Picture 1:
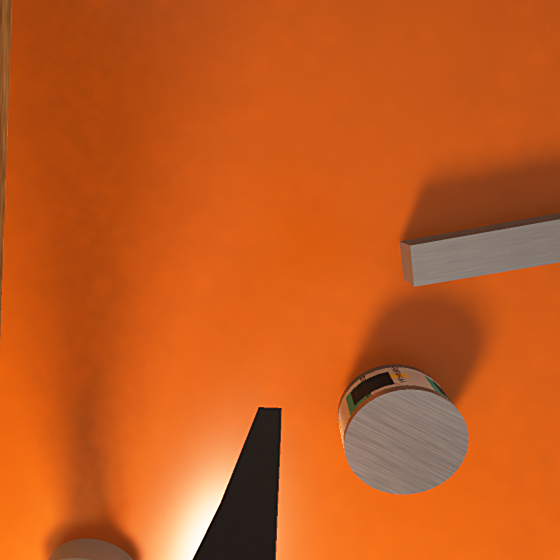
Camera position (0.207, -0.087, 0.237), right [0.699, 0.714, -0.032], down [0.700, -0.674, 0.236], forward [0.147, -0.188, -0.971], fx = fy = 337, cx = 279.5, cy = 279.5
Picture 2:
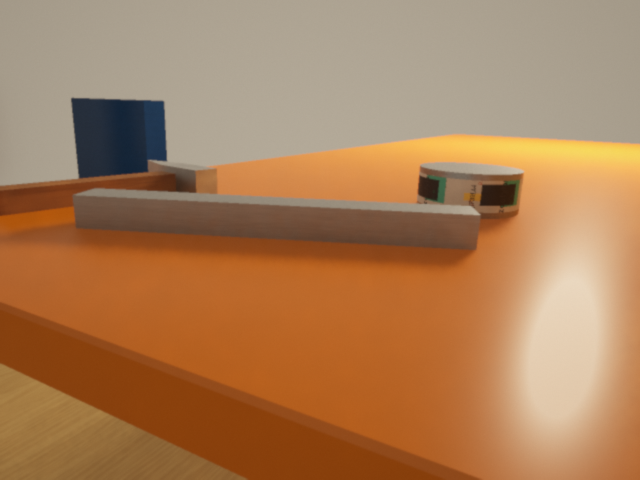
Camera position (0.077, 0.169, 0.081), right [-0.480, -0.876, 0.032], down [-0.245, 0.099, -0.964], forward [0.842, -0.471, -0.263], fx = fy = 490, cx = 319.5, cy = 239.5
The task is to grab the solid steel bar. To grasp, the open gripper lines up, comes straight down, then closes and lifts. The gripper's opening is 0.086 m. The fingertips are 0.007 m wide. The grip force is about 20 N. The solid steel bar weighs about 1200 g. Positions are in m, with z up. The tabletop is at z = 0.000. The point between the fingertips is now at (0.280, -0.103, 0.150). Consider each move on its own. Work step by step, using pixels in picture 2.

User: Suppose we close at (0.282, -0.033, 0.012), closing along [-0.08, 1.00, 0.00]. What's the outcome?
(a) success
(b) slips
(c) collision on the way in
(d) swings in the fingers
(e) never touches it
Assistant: Open fingertips: (395, 242) and (498, 226)
Their height above the table: 0.012 m
Way in: clear.
The fingers overlap it by 0.010 m from their tips.
They meet a corner or a slope.
That's too steep for friction to hold.
Answer: b

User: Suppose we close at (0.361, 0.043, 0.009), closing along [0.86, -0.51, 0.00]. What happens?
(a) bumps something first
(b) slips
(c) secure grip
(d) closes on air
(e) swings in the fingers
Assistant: Open fingertips: (268, 237) and (284, 207)
Their height above the table: 0.009 m
Way in: clear.
The fingers overlap it by 0.013 m from their tips.
Width at the pads: 0.027 m
Once gripped, the pads press on it head-on.
Weight: about 1200 g
Center of mass: (273, 217), 0.002 m horizontally from the middle of where it's gripped
The pads can hold that.
Answer: c
